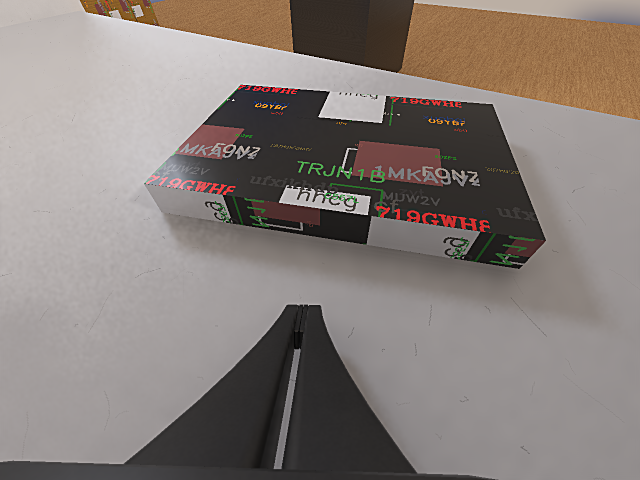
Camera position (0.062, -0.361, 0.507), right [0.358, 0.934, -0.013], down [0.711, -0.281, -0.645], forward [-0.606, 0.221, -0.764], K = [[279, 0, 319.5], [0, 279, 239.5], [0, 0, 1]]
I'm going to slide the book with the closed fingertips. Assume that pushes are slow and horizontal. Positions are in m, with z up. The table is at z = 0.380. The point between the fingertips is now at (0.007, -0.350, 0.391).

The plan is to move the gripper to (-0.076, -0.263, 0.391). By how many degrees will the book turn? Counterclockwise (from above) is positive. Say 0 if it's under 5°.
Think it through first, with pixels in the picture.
The push goes from (303, 312) to (384, 166).
In the picture, it goes mostly up.
The center of mass is at (344, 152).
The push's line passes right of the center of mass.
Pushing up, right of the center of mass, turns it counterclockwise.
Answer: 21
